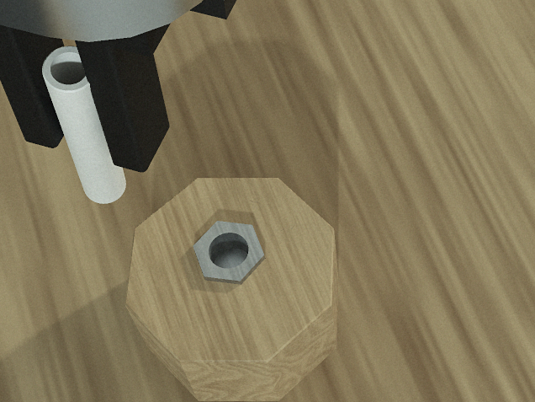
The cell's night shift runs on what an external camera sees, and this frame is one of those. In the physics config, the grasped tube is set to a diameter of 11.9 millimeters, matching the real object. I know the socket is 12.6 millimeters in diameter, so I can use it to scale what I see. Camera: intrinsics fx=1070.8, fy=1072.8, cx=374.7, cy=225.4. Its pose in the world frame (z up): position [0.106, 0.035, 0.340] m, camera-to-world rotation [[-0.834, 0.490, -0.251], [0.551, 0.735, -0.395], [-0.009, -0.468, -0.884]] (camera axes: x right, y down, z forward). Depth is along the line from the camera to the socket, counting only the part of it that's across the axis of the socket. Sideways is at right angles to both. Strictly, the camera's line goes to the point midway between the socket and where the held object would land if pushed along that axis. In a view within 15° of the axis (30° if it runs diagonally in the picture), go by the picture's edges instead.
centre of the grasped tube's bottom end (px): [104, 184]
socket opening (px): [228, 250]
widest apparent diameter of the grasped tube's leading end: 43 px
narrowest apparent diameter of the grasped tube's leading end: 38 px
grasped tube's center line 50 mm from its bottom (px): [80, 104]
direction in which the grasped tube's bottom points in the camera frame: [-0.12, 0.35, 0.93]
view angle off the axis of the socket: 27.8 deg
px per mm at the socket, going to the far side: 2.8
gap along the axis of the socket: 39.1 mm
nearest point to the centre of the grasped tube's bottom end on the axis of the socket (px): [210, 188]
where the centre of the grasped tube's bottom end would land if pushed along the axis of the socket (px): [133, 246]
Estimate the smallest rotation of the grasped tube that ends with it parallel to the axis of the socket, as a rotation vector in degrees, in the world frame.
[10, 2, 0]
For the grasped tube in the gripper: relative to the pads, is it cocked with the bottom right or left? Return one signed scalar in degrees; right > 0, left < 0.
-9.1
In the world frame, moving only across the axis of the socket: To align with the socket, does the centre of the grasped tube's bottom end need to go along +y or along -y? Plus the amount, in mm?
+y, 17.8 mm
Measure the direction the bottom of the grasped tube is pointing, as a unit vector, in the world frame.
[0.03, -0.18, -0.98]
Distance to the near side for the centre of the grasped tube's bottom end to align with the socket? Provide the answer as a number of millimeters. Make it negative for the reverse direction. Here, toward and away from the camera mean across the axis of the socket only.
13.0
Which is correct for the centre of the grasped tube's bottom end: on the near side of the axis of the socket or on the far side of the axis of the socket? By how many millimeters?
far side, 13.0 mm
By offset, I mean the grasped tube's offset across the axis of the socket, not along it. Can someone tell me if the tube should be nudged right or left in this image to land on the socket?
It should be nudged right.
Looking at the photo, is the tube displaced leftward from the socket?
Yes
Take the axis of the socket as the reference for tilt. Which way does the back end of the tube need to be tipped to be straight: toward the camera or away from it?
The back end needs to be tipped away from the camera.
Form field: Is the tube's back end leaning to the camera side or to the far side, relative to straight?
The back end leans 9.7° to the camera side.
